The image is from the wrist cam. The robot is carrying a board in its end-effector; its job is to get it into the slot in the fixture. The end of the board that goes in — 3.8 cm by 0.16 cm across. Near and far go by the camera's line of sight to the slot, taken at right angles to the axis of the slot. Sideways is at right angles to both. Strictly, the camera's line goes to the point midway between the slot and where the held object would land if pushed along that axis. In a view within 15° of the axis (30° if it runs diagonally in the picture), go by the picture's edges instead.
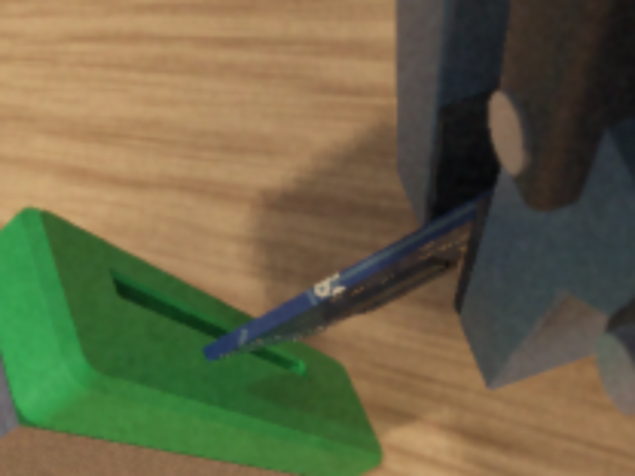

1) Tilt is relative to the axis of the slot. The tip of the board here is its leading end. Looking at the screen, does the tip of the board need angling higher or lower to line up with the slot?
Lower

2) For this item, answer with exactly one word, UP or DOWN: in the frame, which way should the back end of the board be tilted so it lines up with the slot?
UP

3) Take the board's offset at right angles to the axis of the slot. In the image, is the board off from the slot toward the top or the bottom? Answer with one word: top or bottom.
bottom

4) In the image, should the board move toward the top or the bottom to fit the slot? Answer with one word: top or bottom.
top

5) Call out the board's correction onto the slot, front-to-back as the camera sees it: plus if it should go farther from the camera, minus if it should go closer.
-2.8 mm

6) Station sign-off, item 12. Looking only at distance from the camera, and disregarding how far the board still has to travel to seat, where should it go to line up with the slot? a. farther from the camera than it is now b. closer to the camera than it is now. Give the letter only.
b

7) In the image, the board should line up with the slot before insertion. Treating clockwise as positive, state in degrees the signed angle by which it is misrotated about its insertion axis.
-23°

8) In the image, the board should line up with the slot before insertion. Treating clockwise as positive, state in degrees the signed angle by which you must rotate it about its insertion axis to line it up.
+23°

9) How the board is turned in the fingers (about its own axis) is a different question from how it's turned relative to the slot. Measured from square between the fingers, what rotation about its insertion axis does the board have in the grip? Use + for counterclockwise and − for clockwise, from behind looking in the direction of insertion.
18°

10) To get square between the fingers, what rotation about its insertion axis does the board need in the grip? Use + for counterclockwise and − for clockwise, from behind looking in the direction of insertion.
-18°
